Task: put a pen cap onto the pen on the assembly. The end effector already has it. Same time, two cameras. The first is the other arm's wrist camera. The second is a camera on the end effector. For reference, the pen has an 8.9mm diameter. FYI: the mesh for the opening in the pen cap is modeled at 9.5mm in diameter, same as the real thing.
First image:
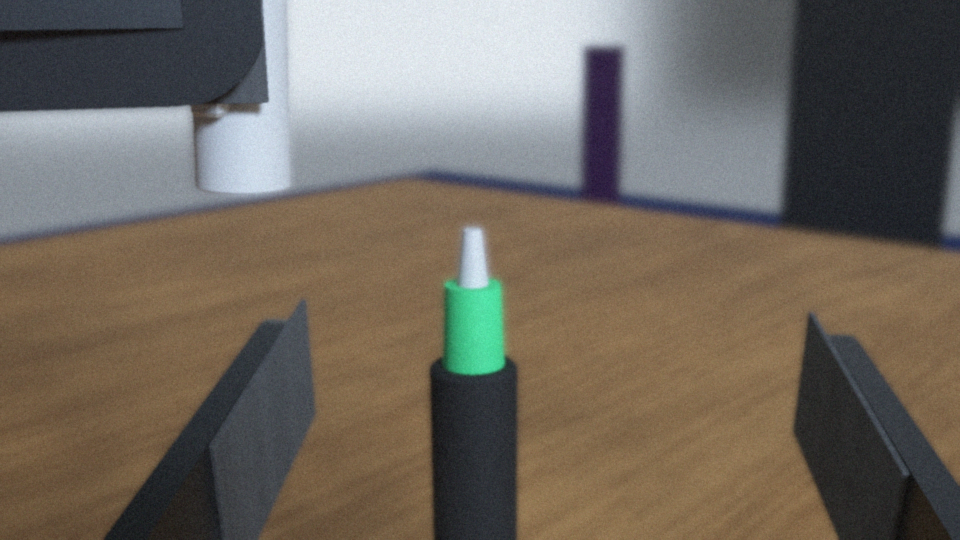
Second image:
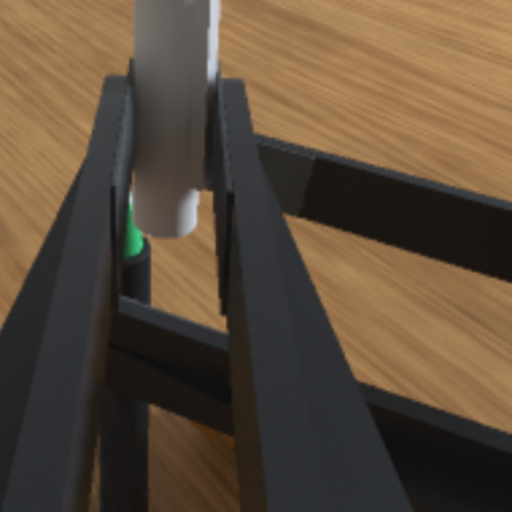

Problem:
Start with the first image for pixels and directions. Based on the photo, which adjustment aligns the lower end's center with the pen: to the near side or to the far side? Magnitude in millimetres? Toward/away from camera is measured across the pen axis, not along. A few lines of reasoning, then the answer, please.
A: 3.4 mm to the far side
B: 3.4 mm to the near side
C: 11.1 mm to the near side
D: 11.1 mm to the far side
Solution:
The first image: lower end at (243, 187), pen at (471, 229)
The second image: lower end at (164, 221), pen at (122, 169)
Let g be the gap along the axis, d the offset away from the first image's camera, and s the offset to the right in the first image
s ≈ -29.3 mm
In the first image it looks 5.4 mm out along the axis: 0.98 g + 0.2 d + 0.02 s = 5.4
In the second image it looks 7.5 mm across the axis (right is positive): -0.99 d + 0.12 s = 7.5
Solving: g = 8.4 mm, d = -11.1 mm
Final answer: D
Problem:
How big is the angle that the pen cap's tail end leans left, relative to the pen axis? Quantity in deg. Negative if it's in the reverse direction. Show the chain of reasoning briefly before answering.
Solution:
Lower end at (243, 187)
10 mm back along its center line: (241, 104)
If it were straight, that would be at (237, 104)
The difference has a component of 3.4 px right
At about 8.54 px/mm, that's 3.4 / 8.54 = 0.4 mm
Its tail end leans asin(0.4 / 10) = 2° that way, so its lower end points left
Final answer: -2
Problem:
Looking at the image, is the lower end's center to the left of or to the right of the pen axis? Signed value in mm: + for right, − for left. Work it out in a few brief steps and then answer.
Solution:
Lower end at (243, 187), pen at (471, 229)
Gap along the axis ≈ 8.5 mm
Pushed straight on, it lands at (248, 255)
Its miss has a component of 223.8 px left
Scale that way ≈ 7.64 px/mm
Offset = 223.8 / 7.64 = 29.3 mm
Final answer: -29.3
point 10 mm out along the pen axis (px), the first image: (471, 157)
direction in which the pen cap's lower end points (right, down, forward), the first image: [-0.03, 0.97, 0.24]
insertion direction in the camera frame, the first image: [0.01, 0.97, 0.24]
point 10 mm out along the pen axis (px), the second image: (122, 129)
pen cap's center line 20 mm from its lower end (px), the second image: (166, 119)
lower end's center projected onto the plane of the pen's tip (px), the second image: (163, 260)
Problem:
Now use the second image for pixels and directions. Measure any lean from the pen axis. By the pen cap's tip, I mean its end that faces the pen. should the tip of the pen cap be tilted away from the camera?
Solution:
yes
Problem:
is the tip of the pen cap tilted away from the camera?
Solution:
no
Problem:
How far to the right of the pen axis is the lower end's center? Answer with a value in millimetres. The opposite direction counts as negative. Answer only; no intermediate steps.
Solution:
8.3
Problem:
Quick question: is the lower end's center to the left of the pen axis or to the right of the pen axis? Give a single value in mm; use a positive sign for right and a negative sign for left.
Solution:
8.3
